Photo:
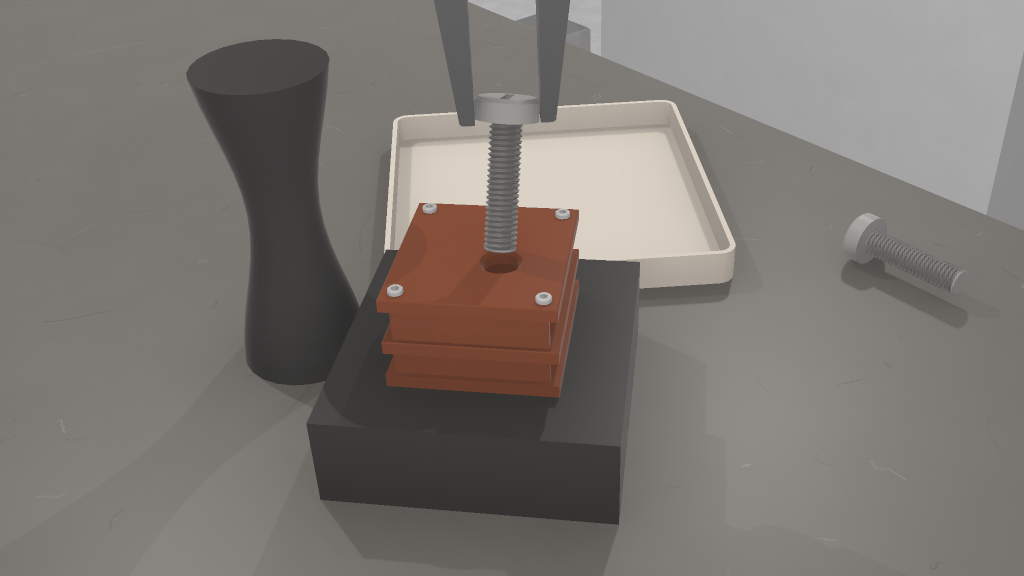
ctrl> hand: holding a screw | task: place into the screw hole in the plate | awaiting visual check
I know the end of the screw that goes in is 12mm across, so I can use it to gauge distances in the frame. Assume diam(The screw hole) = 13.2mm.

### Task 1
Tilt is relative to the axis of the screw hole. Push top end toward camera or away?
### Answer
toward
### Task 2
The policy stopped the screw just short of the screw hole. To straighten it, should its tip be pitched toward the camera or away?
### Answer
Its tip should be pitched away from the camera.
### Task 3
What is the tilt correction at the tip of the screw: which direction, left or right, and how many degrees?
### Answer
Right, 5.7°
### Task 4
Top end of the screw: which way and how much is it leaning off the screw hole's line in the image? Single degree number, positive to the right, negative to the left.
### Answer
5.7°
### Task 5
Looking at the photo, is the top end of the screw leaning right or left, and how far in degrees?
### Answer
Right, 5.7°
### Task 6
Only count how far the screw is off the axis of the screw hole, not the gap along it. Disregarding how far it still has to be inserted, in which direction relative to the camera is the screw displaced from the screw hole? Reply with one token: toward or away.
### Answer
away
